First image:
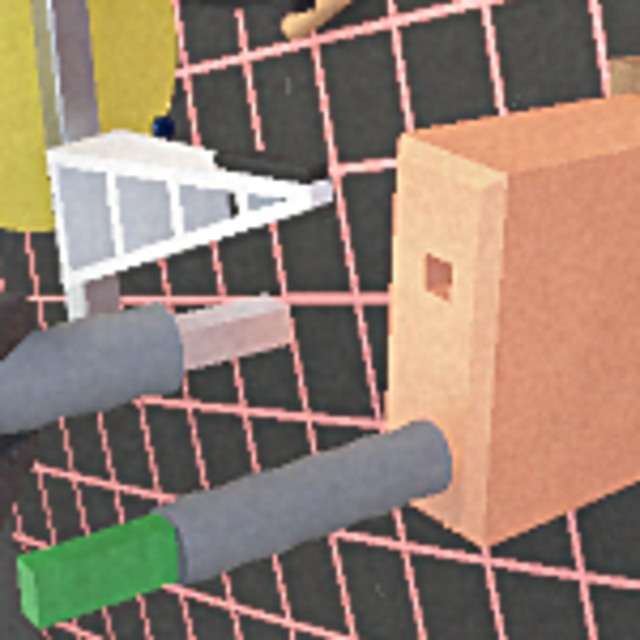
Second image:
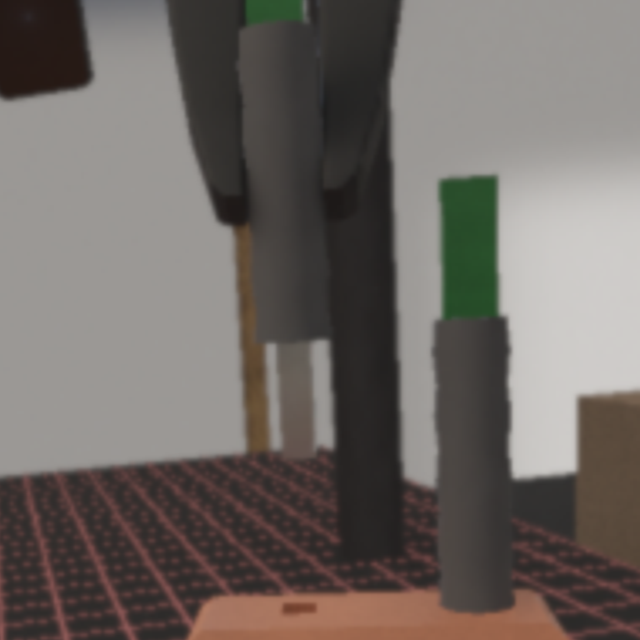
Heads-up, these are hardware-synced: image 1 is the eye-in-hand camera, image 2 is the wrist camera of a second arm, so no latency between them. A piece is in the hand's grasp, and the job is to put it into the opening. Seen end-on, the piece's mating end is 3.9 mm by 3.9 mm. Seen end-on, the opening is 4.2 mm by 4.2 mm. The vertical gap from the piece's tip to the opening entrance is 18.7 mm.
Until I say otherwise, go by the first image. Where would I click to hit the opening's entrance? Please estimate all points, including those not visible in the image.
(437, 277)
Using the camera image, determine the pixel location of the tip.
(278, 318)
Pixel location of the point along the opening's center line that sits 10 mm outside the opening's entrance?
(361, 297)
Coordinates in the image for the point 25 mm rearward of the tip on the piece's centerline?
(49, 374)
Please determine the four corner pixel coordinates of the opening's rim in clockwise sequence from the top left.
(425, 252), (452, 264), (450, 302), (423, 289)
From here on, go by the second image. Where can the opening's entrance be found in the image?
(299, 608)
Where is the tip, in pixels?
(299, 456)
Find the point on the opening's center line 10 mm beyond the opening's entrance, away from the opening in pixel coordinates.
(295, 527)
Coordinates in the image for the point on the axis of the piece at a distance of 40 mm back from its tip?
(279, 93)
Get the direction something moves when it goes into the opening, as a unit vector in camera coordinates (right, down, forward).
[0.06, 0.98, 0.16]
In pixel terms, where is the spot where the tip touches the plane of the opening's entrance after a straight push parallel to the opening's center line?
(307, 613)
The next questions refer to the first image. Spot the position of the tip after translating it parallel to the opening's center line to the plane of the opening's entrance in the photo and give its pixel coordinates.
(424, 280)
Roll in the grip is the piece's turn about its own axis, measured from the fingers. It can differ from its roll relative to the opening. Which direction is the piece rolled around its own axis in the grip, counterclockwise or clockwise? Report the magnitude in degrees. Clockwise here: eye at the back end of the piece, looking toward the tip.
Unclear from this view: probably between 34° clockwise and 9° counterclockwise. I'd look again from closer, or from another side.
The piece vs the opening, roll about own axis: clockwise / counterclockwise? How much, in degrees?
Unclear from this view: somewhere between 8° clockwise and 35° counterclockwise. A closer look or another angle would help.
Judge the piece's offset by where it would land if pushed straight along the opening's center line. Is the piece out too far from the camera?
Yes
